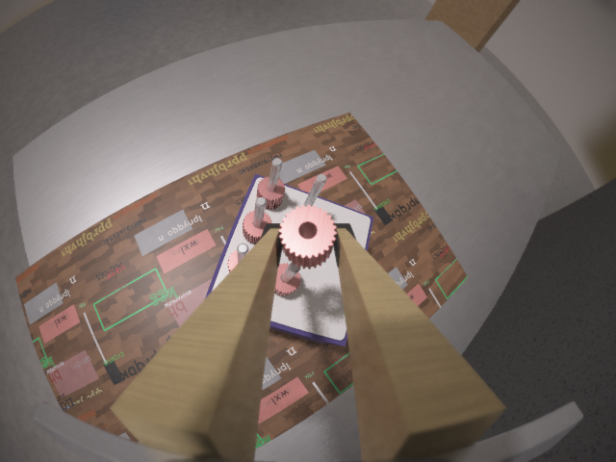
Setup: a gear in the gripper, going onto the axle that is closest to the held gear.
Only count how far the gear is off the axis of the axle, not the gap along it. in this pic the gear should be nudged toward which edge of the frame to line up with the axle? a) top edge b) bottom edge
b

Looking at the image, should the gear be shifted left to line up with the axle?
No

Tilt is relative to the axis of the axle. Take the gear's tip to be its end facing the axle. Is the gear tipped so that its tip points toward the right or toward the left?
Its tip points toward the right.

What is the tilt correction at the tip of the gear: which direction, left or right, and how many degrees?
Left, 13°

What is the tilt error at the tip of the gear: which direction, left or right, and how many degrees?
Right, 13°
